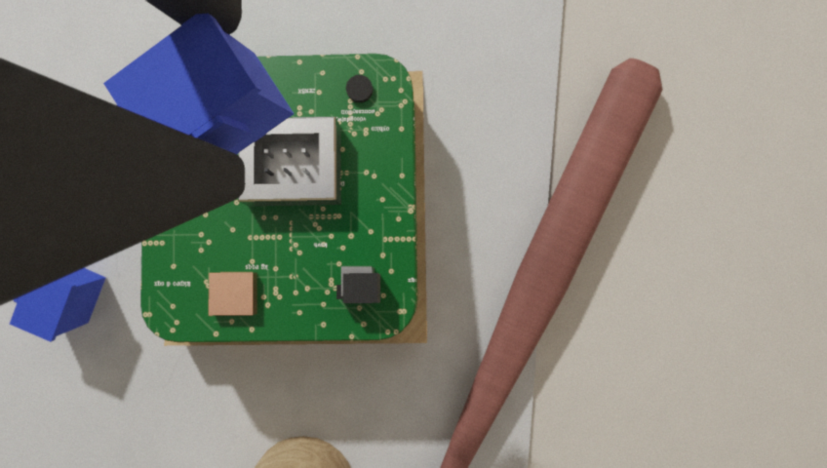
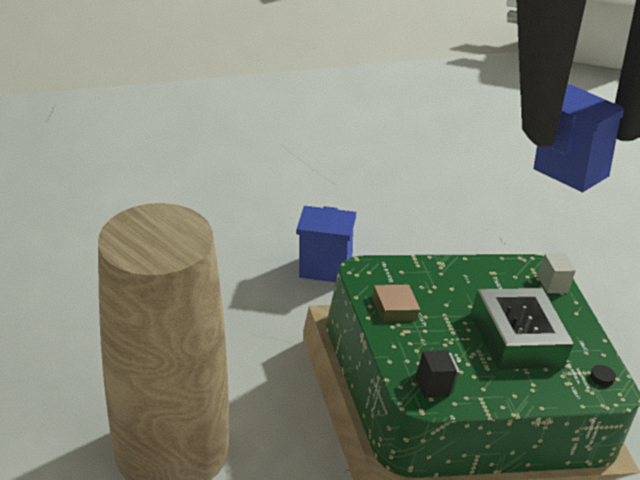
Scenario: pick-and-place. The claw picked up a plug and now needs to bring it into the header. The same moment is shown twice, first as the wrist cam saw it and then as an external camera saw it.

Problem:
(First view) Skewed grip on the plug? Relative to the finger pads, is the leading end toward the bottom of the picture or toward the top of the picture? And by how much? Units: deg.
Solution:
2° up
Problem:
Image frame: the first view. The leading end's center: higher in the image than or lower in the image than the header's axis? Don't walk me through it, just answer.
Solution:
lower
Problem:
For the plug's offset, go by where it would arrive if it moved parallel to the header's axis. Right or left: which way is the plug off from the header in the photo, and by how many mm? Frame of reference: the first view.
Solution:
Right, 3 mm
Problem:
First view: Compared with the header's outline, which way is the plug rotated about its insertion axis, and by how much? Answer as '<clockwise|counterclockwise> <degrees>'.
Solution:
counterclockwise 32
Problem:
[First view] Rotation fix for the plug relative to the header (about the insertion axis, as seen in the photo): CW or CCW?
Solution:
CW
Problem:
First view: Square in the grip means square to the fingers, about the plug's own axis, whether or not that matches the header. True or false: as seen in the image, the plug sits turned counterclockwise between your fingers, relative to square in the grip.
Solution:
True
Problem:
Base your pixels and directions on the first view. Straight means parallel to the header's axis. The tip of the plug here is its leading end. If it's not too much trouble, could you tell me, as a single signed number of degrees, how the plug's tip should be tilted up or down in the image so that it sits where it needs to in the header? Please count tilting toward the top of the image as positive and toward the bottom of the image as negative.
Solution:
-6°
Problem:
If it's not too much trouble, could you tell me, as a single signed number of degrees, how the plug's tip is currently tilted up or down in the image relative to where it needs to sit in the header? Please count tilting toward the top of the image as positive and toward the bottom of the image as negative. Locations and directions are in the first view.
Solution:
+6°
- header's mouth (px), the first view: [286, 158]
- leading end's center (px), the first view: [236, 111]
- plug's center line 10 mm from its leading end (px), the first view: [208, 98]
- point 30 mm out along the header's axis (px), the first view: [248, 122]
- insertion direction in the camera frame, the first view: [0.04, 0.08, 1.00]
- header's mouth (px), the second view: [525, 315]
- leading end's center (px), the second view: [571, 173]
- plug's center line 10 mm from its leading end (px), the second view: [577, 136]
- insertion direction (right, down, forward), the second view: [-0.18, 0.79, 0.58]
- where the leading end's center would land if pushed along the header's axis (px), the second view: [520, 322]
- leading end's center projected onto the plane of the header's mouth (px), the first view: [298, 169]
